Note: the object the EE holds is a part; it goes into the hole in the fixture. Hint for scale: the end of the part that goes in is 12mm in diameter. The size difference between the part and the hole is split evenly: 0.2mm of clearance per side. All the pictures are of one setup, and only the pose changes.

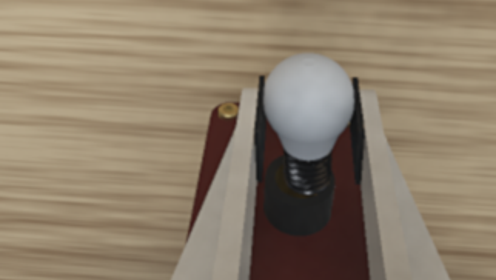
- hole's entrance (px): (300, 178)
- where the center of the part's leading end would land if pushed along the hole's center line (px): (307, 178)

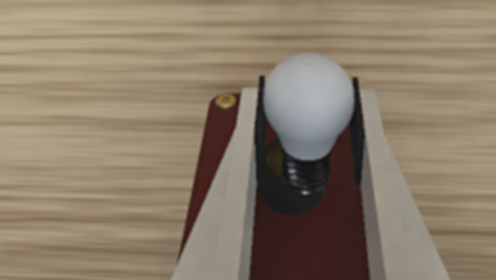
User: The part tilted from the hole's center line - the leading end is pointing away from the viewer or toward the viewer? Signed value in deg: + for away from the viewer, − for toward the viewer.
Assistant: 0
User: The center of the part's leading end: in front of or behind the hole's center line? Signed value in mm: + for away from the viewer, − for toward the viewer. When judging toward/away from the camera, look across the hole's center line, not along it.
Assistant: -7
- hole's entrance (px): (291, 159)
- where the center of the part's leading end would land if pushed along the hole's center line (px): (305, 180)

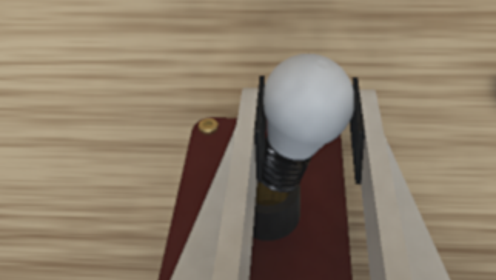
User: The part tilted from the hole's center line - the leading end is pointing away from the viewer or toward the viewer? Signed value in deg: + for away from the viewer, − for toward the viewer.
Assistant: 1
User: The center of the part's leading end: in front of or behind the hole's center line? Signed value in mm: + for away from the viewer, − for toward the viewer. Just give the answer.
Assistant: -8
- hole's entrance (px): (267, 187)
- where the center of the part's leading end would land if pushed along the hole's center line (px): (278, 209)

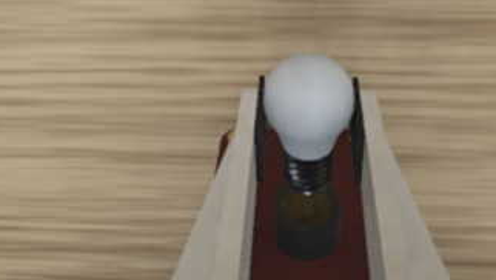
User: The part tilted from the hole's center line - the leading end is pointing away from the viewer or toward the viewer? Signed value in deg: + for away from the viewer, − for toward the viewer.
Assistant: -1
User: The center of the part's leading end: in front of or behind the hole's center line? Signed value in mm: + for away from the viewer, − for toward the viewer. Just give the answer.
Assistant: 0
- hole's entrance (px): (306, 204)
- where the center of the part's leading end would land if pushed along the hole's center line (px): (307, 204)

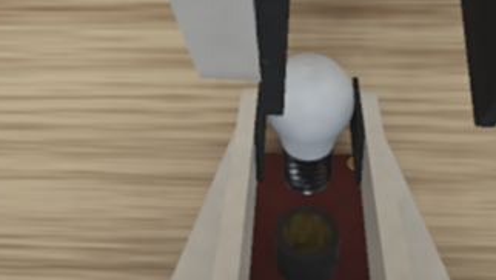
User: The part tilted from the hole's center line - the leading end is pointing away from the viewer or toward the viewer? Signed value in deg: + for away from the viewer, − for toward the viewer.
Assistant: 0
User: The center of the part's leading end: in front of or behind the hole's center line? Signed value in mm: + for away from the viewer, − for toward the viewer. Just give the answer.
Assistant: 0
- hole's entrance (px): (306, 232)
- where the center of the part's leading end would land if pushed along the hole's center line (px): (306, 232)

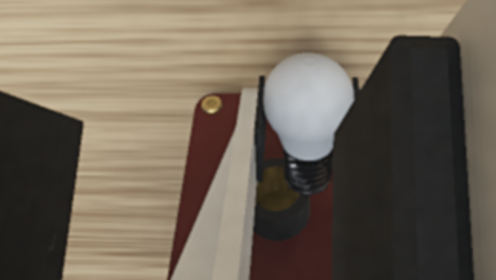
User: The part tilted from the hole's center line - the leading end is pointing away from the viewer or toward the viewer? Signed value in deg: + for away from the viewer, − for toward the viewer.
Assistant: -12
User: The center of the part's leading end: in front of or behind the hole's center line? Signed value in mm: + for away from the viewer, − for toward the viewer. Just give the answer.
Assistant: -1
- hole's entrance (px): (276, 187)
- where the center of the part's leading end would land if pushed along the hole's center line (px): (307, 189)

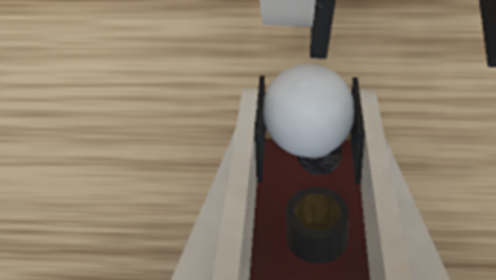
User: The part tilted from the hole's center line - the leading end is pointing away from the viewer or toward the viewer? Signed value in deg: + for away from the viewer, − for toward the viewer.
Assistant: 22
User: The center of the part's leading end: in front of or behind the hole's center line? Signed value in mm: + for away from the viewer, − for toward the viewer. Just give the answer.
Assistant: 0
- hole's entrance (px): (317, 211)
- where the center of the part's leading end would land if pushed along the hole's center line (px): (318, 211)

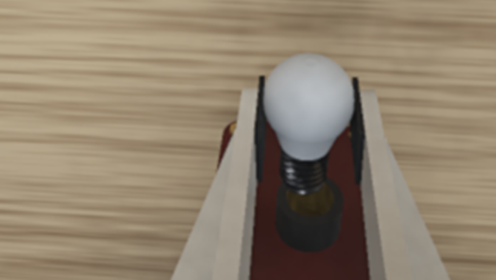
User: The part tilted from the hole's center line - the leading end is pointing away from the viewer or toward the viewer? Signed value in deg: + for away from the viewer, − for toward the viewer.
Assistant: 0
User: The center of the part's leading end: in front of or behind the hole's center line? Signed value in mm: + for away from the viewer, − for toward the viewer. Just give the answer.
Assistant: -3
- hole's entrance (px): (309, 197)
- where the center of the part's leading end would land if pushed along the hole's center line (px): (300, 206)
